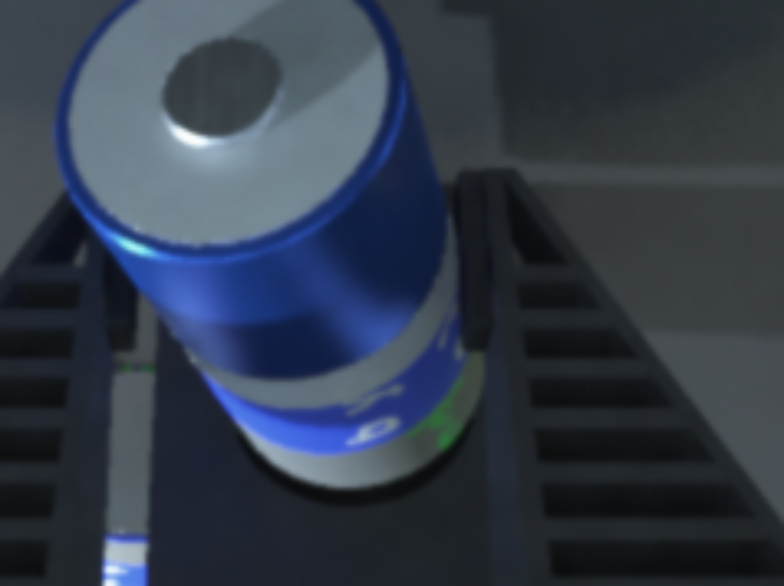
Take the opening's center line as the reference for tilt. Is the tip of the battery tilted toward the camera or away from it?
away
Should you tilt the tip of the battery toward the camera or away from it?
toward
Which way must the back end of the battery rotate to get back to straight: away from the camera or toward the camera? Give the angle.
Away from the camera, 2°
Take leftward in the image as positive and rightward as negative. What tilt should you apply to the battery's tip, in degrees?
11°
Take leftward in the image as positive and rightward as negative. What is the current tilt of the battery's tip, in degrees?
-11°
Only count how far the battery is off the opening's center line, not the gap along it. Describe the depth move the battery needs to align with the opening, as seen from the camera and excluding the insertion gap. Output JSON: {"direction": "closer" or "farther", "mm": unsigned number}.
{"direction": "farther", "mm": 1}
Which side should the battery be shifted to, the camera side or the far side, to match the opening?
The far side, 1 mm.
